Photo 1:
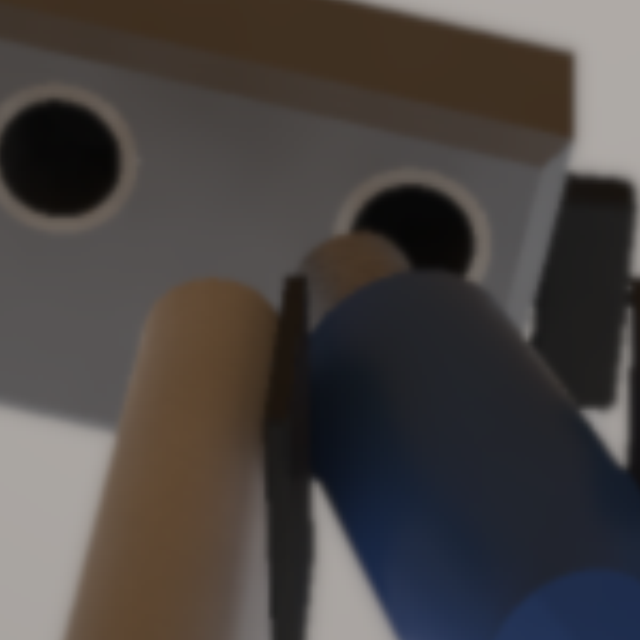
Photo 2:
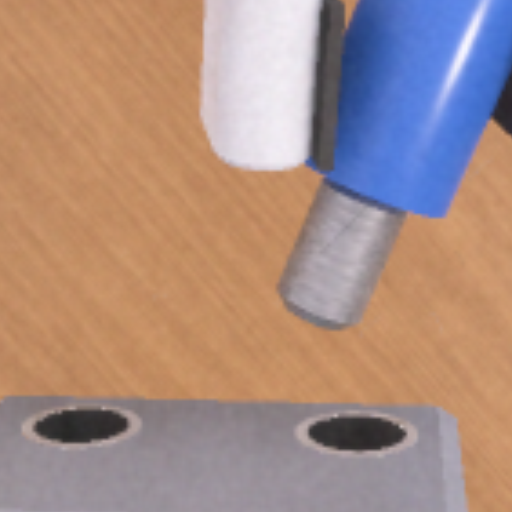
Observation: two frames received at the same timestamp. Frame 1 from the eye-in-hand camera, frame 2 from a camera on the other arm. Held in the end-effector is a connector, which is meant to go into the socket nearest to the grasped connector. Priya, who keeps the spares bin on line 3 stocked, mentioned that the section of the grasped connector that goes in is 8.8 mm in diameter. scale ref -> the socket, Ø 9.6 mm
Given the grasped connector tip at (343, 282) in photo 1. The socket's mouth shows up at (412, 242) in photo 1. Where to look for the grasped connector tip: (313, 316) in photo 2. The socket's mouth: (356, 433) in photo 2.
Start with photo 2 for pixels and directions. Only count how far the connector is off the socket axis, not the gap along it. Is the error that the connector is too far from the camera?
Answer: Yes
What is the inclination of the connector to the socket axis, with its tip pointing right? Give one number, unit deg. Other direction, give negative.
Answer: -22
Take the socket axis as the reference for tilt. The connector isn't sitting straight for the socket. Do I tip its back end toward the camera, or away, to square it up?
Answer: Toward
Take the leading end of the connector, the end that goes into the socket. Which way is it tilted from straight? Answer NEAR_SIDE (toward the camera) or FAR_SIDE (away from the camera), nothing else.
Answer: NEAR_SIDE
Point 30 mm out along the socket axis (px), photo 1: (375, 450)
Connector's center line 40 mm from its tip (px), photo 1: (558, 626)
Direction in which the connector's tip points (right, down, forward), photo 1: [-0.34, -0.24, 0.91]
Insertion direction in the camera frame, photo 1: [0.05, -0.21, 0.98]
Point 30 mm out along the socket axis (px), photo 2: (359, 129)
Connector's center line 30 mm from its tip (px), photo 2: (438, 25)
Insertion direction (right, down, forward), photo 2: [0.01, 0.97, 0.26]
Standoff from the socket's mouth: 11.5 mm
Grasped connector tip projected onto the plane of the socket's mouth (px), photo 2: (313, 427)
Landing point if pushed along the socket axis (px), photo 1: (360, 214)
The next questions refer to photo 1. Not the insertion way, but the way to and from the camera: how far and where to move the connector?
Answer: 1.4 mm farther from the camera
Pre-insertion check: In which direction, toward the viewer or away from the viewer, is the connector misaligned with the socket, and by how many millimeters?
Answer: Toward the viewer, 1.4 mm
